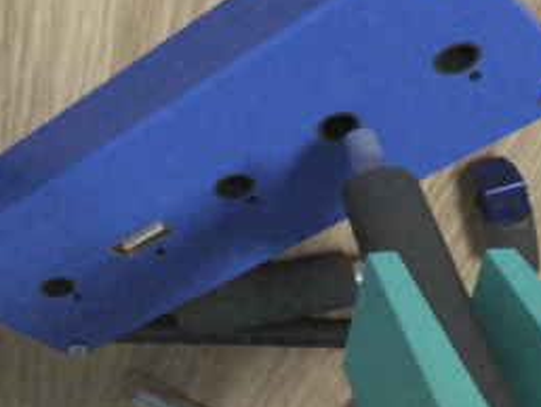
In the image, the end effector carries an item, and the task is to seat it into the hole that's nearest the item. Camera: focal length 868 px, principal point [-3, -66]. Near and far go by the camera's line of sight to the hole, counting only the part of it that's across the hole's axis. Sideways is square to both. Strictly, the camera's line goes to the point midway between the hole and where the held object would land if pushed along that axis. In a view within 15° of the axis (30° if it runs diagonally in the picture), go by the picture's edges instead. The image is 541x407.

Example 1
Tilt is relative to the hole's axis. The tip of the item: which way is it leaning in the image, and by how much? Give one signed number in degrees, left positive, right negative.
-2°
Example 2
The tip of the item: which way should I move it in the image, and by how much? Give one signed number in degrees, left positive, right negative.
2°
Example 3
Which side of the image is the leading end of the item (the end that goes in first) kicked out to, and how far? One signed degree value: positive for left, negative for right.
-2°
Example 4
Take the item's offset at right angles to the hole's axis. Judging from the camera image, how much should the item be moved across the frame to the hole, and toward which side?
2 mm toward the left
